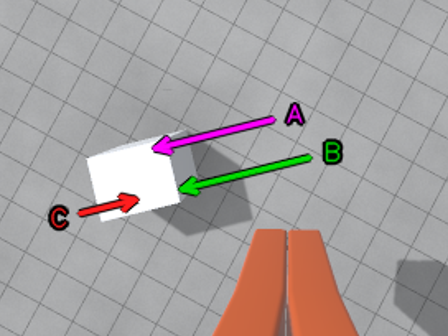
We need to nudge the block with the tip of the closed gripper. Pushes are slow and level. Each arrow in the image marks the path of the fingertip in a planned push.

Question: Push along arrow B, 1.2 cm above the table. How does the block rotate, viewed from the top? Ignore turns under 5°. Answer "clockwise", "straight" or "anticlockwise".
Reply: clockwise
